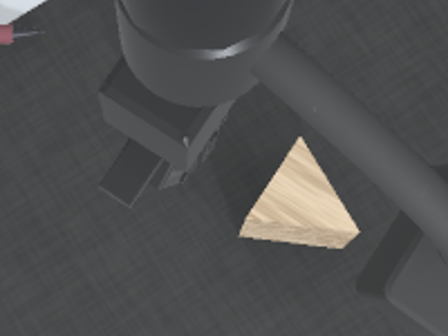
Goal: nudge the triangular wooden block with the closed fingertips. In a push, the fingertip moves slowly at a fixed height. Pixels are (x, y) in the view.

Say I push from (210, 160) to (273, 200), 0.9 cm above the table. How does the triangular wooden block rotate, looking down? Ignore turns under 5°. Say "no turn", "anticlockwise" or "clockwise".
no turn
